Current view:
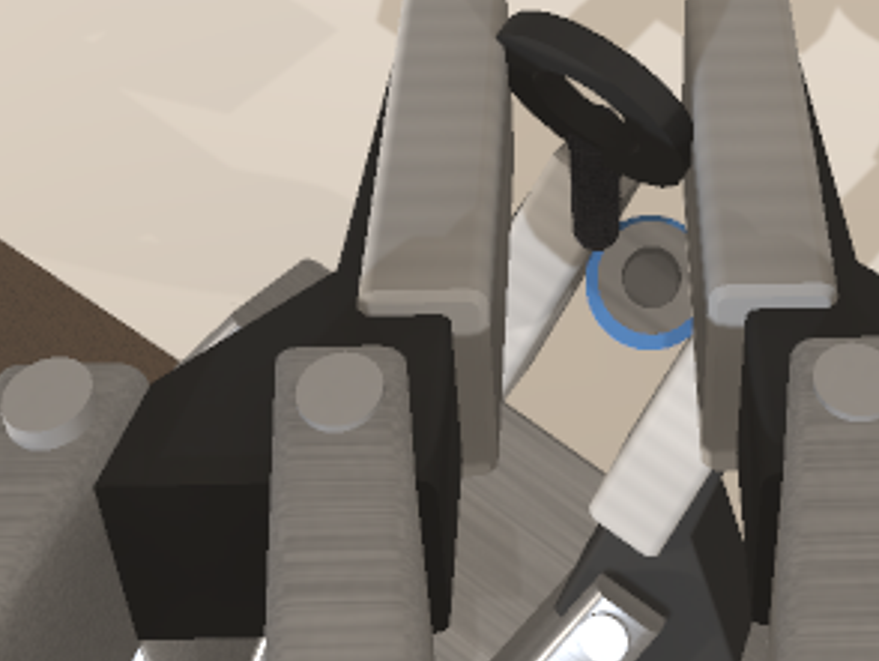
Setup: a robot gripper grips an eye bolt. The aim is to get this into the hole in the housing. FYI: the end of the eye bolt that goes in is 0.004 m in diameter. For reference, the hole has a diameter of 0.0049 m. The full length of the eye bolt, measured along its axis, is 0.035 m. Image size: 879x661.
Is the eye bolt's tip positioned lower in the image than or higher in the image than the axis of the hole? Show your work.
Leading end at (596, 228), hole at (651, 277)
Gap along the axis ≈ 0.6 mm
Pushed straight in, it lands at (596, 229)
Its miss has a component of 48.0 px up in the image
Scale that way ≈ 12.59 px/mm
Offset = 48.0 / 12.59 = 3.8 mm
Answer: Higher

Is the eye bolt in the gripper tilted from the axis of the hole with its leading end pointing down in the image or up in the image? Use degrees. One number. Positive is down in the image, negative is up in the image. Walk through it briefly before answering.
Leading end at (596, 228)
30 mm back along its center line: (594, 80)
If it were straight, that would be at (584, 203)
The difference has a component of 124.1 px up in the image
At about 15.44 px/mm, that's 124.1 / 15.44 = 8.0 mm
Its back end leans asin(8.0 / 30) = 15° that way, so its leading end points down in the image
Answer: 15

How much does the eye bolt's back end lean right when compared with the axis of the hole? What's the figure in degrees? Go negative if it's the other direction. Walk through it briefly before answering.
Leading end at (596, 228)
30 mm back along its center line: (594, 80)
If it were straight, that would be at (584, 203)
The difference has a component of 8.2 px right
At about 15.16 px/mm, that's 8.2 / 15.16 = 0.5 mm
Its back end leans asin(0.5 / 30) = 1° that way, so its leading end points left
Answer: 1

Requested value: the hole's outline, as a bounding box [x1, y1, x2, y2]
[621, 246, 681, 308]

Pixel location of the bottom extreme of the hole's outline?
(651, 308)

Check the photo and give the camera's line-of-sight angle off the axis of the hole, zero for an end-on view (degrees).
2°

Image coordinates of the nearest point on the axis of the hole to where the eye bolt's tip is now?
(651, 276)
